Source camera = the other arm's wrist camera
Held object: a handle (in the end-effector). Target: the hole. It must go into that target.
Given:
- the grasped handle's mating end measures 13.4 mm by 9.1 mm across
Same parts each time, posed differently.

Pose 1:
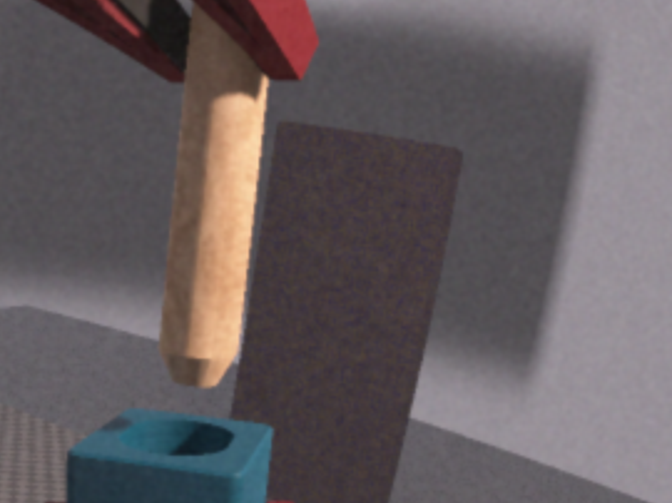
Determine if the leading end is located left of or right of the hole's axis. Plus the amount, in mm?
Right, 1.7 mm

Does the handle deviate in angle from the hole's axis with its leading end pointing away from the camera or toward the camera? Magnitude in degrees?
0 degrees

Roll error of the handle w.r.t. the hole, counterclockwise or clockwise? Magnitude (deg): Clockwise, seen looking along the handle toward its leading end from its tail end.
Counterclockwise, 1 degree

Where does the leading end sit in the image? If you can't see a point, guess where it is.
(195, 380)

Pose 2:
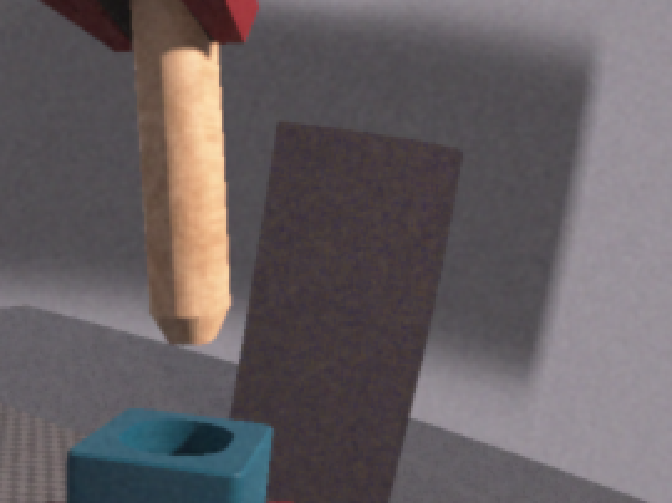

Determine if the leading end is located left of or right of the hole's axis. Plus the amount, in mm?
Right, 1.0 mm

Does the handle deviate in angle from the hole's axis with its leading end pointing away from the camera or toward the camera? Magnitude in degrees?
Away, 2 degrees

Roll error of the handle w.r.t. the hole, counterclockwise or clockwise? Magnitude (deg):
Clockwise, 3 degrees

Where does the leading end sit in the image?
(192, 339)

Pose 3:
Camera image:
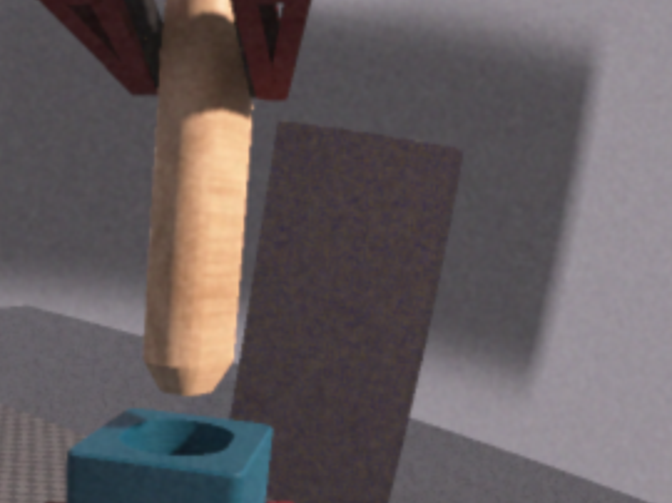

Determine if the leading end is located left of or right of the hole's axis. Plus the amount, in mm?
Right, 0.7 mm

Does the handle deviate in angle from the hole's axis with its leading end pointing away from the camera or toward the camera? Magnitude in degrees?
0 degrees

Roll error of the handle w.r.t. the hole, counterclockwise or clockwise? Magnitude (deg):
Clockwise, 23 degrees

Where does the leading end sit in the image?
(186, 389)

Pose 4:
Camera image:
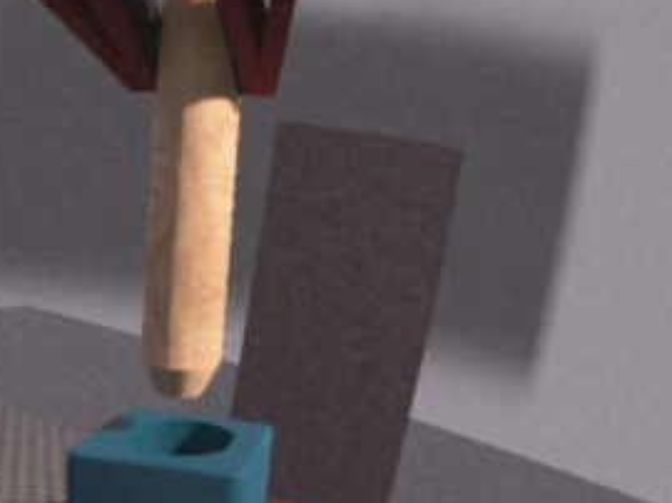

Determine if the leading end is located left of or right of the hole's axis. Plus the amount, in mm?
Left, 0.2 mm

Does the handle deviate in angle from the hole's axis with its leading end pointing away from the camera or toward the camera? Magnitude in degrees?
0 degrees

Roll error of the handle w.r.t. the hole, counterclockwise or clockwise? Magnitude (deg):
0 degrees

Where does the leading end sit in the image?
(179, 391)

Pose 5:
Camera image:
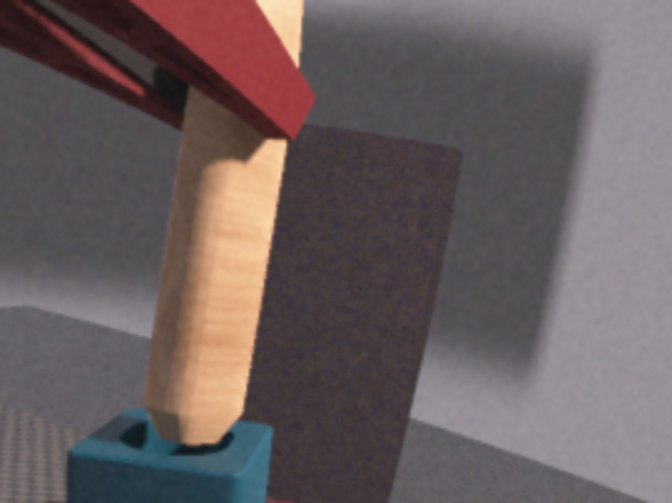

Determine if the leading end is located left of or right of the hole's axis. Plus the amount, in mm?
Right, 1.3 mm

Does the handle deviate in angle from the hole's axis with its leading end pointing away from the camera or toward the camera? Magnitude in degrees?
Toward, 2 degrees

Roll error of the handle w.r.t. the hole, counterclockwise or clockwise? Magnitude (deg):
Clockwise, 40 degrees

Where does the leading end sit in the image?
(187, 437)

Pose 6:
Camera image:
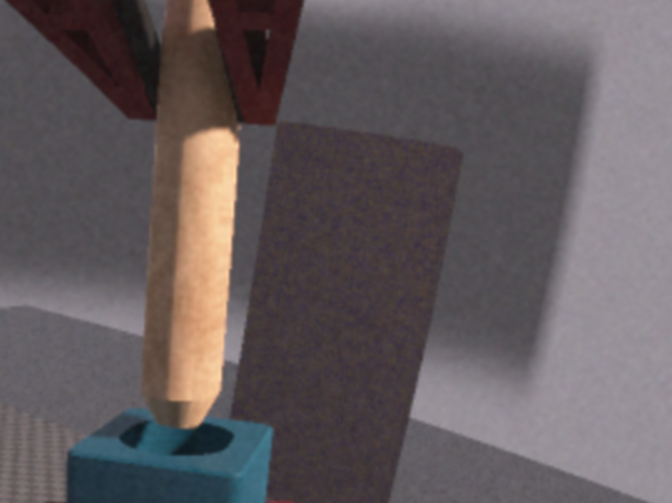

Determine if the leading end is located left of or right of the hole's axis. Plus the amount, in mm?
0.0 mm

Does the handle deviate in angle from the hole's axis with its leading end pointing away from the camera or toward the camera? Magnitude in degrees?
0 degrees

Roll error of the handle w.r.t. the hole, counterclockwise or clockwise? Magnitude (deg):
0 degrees

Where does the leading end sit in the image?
(179, 420)

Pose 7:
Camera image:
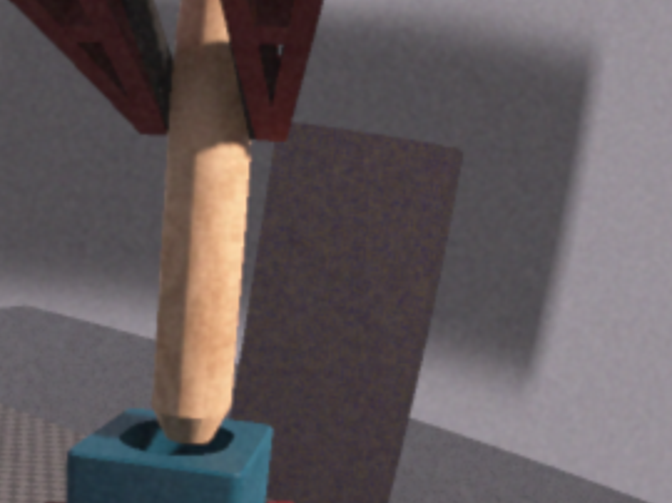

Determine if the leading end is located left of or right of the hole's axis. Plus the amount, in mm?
Right, 1.5 mm

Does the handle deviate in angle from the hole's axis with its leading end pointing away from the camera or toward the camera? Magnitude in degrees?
0 degrees

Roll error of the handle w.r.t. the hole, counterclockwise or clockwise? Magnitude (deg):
0 degrees

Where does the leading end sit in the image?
(189, 435)
